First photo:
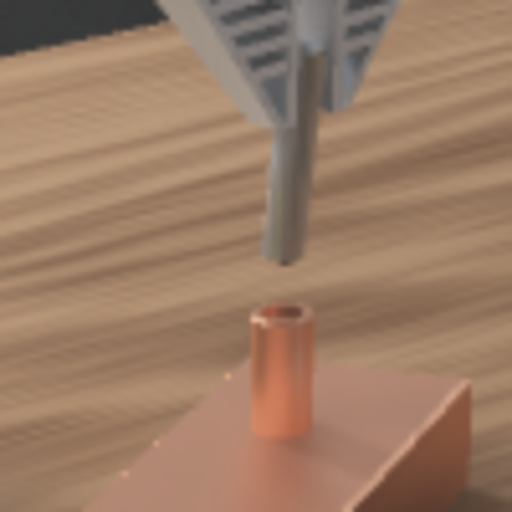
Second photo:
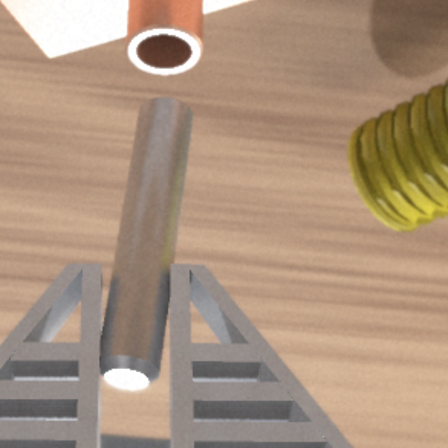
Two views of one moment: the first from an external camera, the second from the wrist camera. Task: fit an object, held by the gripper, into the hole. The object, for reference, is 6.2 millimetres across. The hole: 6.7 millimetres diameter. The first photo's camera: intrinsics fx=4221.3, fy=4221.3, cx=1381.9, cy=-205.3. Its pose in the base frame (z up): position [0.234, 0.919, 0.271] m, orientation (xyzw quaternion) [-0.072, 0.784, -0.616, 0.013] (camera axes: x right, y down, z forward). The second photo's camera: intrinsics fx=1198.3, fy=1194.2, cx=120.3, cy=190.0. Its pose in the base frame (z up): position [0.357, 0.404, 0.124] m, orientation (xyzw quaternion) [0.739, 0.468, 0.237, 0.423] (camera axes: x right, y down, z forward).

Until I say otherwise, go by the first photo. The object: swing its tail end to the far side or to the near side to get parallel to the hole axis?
Near side

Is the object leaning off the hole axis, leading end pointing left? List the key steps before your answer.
Leading end at (281, 260)
30 mm back along its center line: (303, 65)
If it were straight, that would be at (282, 66)
The difference has a component of 20.4 px right
At about 7.08 px/mm, that's 20.4 / 7.08 = 2.9 mm
Its tail end leans asin(2.9 / 30) = 6° that way, so its leading end points left
Final answer: Yes

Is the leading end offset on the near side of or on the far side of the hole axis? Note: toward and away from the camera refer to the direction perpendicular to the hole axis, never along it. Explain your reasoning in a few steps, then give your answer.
The first photo: leading end at (281, 260), hole at (282, 312)
The second photo: leading end at (167, 108), hole at (164, 51)
Let g be the gap along the axis, d the offset away from the first photo's camera, and s the offset to the right in the first photo
s ≈ -0.1 mm
In the first photo it looks 7.6 mm out along the axis: 0.93 g + 0.36 d = 7.6
In the second photo it looks 0.6 mm across the axis (right is positive): -0.67 d - 0.74 s = 0.6
Solving: g = 8.5 mm, d = -0.8 mm
Final answer: Near side
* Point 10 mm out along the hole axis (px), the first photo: (282, 248)
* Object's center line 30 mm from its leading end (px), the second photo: (131, 344)
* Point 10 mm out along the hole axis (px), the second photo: (161, 121)
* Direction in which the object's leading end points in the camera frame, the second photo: [0.14, -0.82, 0.56]
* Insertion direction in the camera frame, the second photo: [0.05, -0.85, 0.53]
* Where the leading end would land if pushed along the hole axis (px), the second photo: (169, 49)
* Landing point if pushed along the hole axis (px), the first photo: (281, 314)

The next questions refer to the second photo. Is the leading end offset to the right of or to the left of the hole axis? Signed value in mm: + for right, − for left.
0.6

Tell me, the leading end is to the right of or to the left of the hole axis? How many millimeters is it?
Right, 0.6 mm
